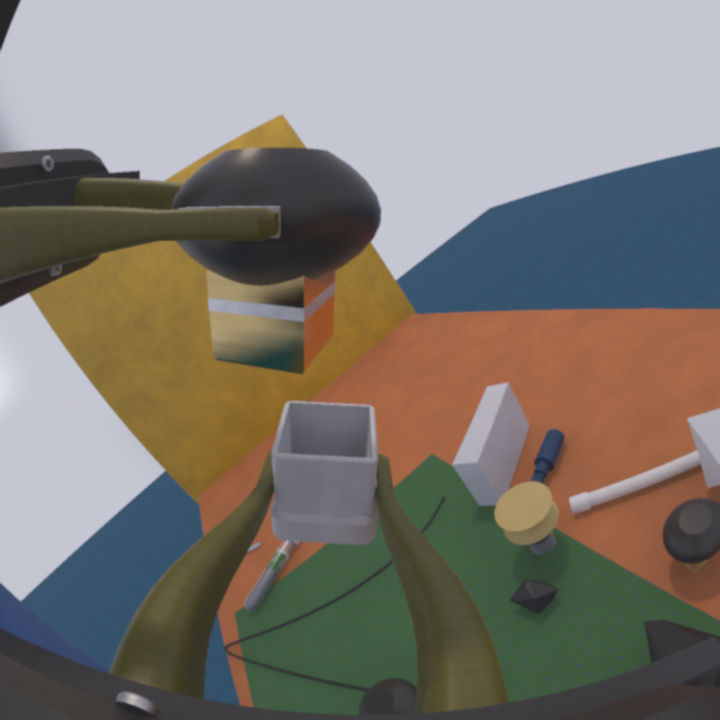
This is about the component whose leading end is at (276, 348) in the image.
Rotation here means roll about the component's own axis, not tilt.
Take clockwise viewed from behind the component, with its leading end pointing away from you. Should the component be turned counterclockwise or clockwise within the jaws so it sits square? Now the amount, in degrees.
counterclockwise, 10.1°
